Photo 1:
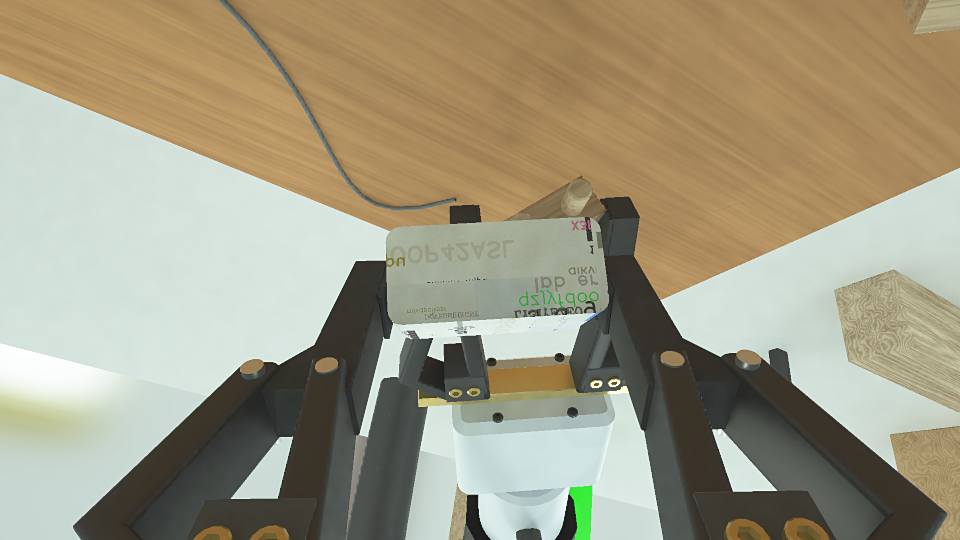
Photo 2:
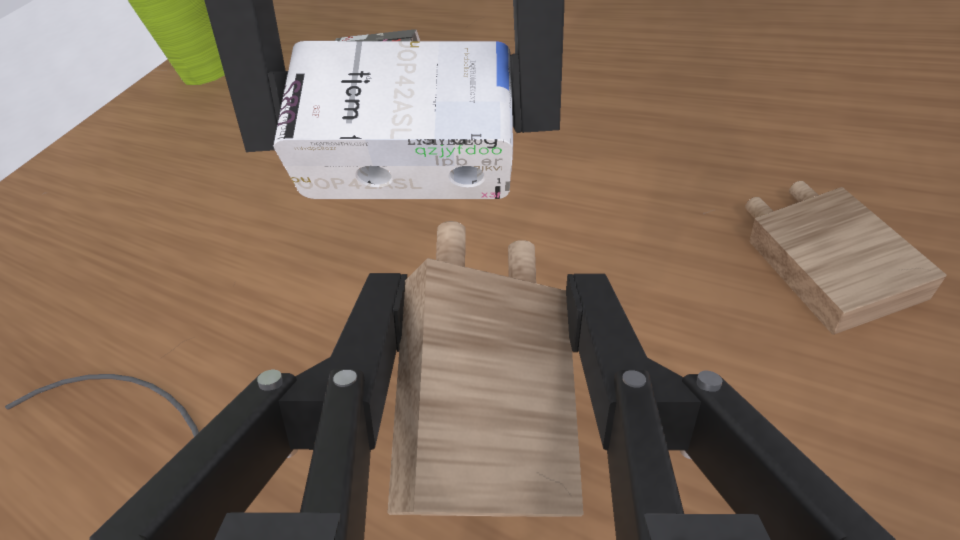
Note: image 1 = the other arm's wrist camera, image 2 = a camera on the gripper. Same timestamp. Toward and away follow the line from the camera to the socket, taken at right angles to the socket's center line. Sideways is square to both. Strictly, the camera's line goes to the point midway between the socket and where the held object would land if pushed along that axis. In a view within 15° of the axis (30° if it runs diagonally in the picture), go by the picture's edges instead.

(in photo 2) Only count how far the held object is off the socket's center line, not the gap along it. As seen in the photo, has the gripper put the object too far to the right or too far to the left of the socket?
It has put it too far to the right.
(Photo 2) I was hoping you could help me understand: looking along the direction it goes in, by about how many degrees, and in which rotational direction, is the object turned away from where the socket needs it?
28° clockwise
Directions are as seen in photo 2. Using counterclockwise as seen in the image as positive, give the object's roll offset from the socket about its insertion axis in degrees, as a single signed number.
-28
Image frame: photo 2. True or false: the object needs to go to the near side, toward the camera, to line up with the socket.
True
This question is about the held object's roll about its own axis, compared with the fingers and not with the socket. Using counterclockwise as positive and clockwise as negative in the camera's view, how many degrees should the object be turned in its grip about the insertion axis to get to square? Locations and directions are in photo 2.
+28°
